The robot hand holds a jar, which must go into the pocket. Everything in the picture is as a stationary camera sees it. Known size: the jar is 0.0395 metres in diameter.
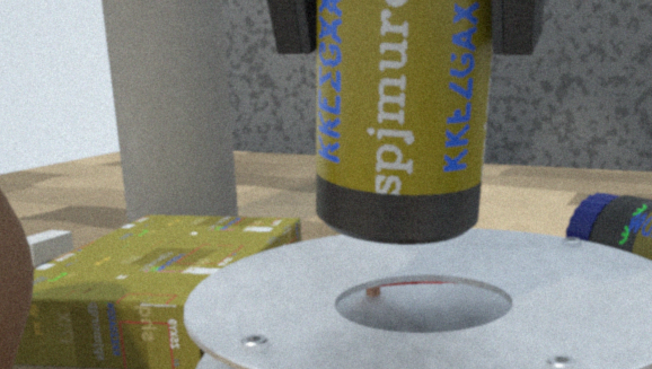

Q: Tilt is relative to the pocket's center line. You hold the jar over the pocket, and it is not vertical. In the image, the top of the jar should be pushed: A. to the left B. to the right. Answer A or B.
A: A
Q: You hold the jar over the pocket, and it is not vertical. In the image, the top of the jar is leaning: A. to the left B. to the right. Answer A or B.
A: B
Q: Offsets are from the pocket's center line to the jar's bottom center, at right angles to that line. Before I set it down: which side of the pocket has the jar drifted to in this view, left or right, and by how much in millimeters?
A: Left, 6 millimeters
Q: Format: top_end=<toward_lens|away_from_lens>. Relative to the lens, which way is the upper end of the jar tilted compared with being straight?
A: top_end=toward_lens
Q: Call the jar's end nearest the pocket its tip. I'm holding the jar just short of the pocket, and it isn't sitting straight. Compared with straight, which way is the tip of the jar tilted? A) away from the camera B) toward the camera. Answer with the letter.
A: A
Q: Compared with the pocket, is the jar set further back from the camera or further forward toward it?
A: Further forward
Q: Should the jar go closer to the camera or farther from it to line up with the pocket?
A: Farther
